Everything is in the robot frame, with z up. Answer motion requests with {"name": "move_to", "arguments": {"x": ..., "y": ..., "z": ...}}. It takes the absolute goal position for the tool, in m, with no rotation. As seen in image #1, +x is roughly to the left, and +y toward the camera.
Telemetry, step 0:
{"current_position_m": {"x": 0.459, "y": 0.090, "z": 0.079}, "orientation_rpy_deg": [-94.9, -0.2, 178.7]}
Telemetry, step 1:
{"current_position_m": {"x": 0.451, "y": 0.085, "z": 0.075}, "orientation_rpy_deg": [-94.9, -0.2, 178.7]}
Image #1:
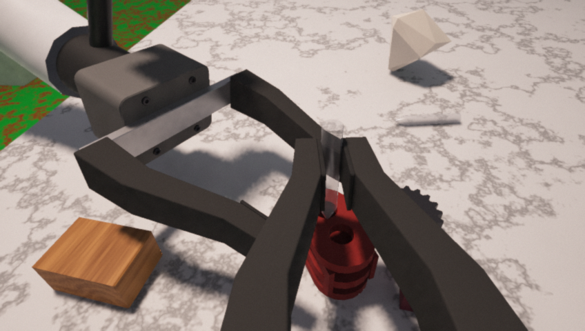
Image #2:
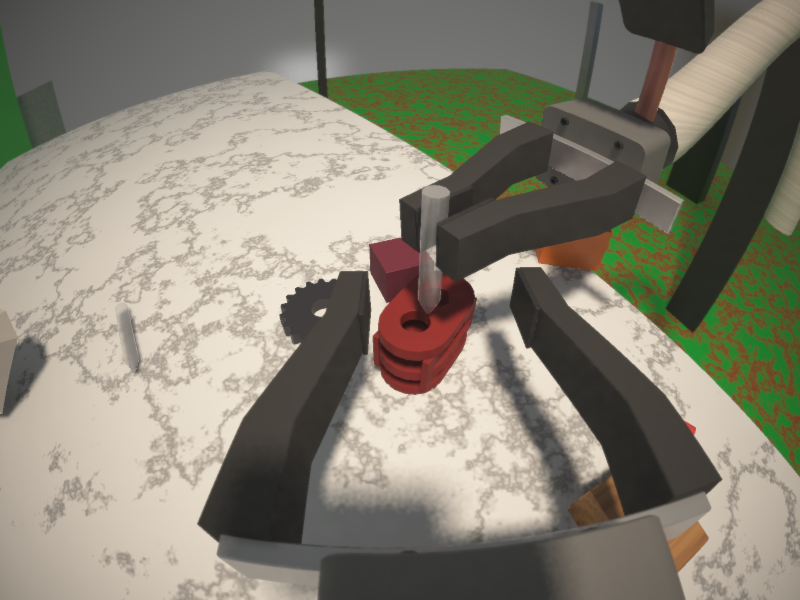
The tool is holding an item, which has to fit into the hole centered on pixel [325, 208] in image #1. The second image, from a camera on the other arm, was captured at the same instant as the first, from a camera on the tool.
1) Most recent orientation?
[-94.9, -0.2, 178.7]
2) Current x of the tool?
0.451 m
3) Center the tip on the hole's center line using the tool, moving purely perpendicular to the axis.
{"name": "move_to", "arguments": {"x": 0.451, "y": 0.078, "z": 0.075}}
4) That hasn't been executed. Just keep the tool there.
{"name": "move_to", "arguments": {"x": 0.451, "y": 0.085, "z": 0.075}}
